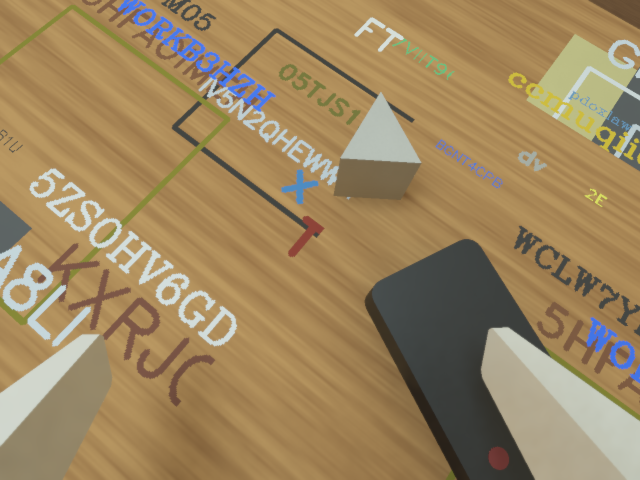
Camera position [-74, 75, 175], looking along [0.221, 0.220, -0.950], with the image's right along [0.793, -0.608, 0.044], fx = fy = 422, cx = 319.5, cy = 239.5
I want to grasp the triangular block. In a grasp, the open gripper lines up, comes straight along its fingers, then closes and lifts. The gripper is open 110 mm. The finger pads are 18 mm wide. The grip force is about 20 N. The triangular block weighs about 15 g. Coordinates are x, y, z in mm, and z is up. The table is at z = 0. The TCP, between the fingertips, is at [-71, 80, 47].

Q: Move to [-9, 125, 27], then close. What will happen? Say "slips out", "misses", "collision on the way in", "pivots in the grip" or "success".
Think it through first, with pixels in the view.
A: Open fingertips: [216, 162] and [495, 163]
Their height above the table: 27 mm
Way in: clear.
The fingers overlap it by 8 mm from their tips.
Width at the pads: 29 mm
Once gripped, the pads press on it head-on.
Weight: about 15 g
Center of mass: [373, 158]
The pads can hold that.
Answer: success

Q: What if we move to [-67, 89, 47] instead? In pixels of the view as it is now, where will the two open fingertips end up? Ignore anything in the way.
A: [104, 323] and [472, 317]

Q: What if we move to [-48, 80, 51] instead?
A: [172, 307] and [544, 302]

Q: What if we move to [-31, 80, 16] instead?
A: [239, 294] and [523, 290]

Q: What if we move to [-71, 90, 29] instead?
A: [115, 333] and [442, 328]

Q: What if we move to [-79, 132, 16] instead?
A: [54, 261] and [344, 259]
